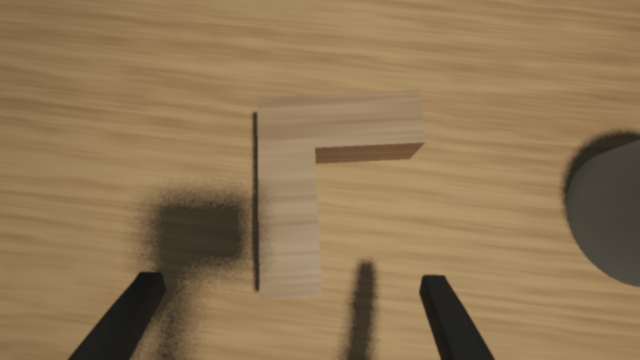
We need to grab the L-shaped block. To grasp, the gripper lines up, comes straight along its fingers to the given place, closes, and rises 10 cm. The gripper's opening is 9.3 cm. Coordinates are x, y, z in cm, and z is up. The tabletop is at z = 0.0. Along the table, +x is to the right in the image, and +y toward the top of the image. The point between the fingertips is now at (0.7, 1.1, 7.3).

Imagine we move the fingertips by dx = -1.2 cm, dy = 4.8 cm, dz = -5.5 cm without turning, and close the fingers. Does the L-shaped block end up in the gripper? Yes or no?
Yes
